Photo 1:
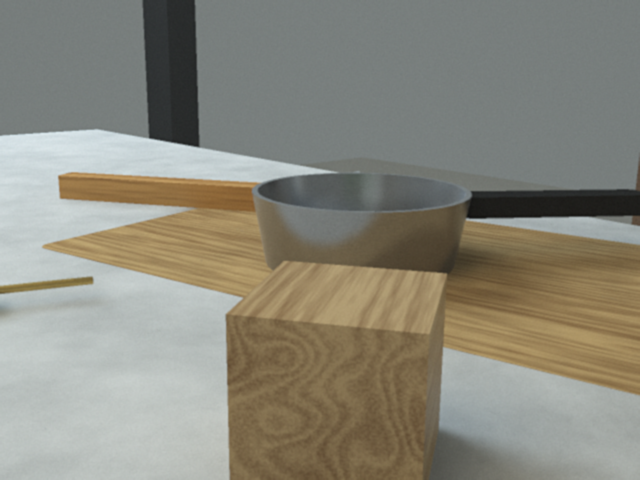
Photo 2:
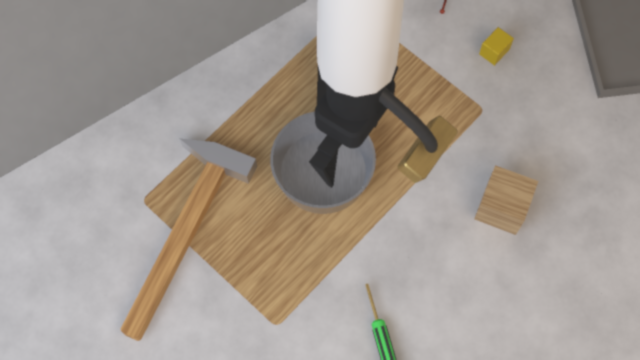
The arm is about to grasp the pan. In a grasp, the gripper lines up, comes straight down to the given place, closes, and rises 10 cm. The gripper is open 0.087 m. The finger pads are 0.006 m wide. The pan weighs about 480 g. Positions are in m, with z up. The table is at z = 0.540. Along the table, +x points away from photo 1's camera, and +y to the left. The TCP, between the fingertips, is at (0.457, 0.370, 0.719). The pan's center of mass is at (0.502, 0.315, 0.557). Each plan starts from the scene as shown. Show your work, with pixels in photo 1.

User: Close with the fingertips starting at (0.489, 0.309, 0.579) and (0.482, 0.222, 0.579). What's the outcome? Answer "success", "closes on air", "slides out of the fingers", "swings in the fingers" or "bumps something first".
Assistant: Open fingertips: (385, 205) and (526, 209)
Their height above the table: 0.039 m
Way in: clear.
The fingers overlap it by 0.008 m from their tips.
Width at the pads: 0.005 m
Once gripped, the pads press on it about 10° from head-on.
Weight: about 480 g
Center of mass: (374, 234), 0.059 m horizontally from the middle of where it's gripped
That's more twist than the pads can resist.
Answer: swings in the fingers

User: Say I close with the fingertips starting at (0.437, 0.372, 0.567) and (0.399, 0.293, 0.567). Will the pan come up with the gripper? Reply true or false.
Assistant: Open fingertips: (281, 243) and (430, 263)
Their height above the table: 0.027 m
Way in: clear.
Between the pads: nothing. They close 0.006 m to the side of it.
Answer: false
